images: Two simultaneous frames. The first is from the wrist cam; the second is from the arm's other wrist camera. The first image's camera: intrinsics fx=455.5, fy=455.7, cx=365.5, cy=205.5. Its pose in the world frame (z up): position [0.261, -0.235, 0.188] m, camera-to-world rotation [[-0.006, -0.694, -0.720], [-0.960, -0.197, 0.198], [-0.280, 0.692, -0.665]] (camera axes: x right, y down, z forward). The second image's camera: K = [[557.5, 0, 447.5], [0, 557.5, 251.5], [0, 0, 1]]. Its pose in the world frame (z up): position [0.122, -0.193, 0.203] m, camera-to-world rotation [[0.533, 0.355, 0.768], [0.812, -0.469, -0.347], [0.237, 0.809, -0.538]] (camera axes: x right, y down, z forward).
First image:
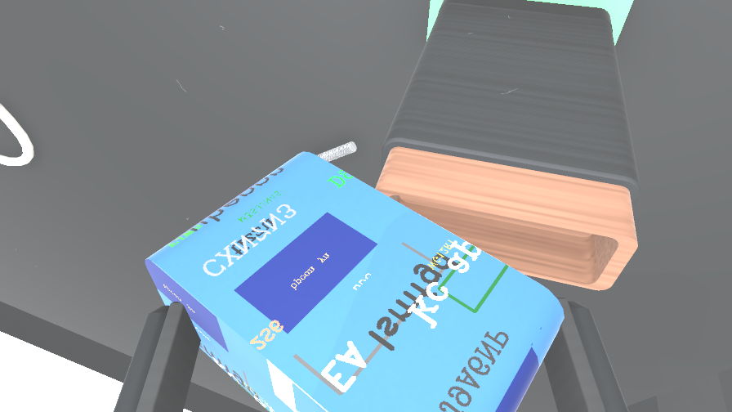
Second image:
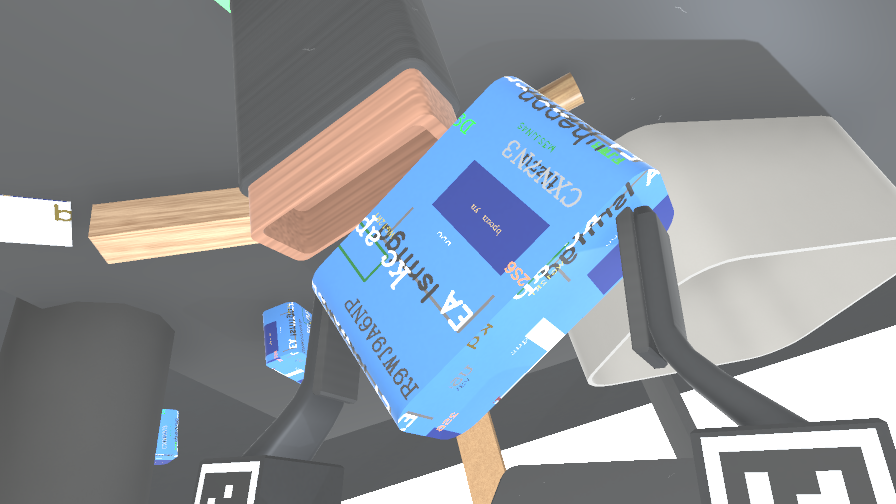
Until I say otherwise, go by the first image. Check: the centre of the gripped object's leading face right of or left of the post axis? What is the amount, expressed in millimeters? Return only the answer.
14.2 mm left
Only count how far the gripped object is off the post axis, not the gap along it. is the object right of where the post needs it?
no
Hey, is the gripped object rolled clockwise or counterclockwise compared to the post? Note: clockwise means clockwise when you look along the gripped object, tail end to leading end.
clockwise
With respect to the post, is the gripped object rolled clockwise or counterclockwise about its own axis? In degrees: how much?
3° clockwise
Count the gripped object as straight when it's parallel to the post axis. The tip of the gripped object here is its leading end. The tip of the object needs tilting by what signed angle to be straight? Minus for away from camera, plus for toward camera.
+2°
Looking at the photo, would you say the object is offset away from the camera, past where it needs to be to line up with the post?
No
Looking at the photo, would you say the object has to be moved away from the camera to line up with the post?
Yes
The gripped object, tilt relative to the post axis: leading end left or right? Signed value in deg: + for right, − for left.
22
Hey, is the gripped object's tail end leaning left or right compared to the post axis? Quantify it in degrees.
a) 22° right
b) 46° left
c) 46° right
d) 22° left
d
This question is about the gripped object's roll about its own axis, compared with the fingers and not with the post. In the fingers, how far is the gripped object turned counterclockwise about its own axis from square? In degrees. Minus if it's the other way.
-5
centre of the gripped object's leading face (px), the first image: [407, 253]
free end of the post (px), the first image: [491, 240]
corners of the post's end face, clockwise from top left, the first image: [372, 186], [643, 239], [607, 292], [372, 240]
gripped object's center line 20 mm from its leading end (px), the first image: [332, 333]
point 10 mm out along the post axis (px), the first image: [485, 283]
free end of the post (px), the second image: [357, 196]
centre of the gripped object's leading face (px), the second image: [433, 204]
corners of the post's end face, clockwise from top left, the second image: [245, 236], [427, 109], [472, 153], [302, 263]
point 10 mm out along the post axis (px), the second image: [365, 235]
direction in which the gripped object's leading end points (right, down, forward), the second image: [-0.54, -0.59, 0.60]
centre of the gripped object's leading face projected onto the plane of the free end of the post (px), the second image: [422, 166]
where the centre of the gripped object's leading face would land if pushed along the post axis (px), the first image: [418, 213]
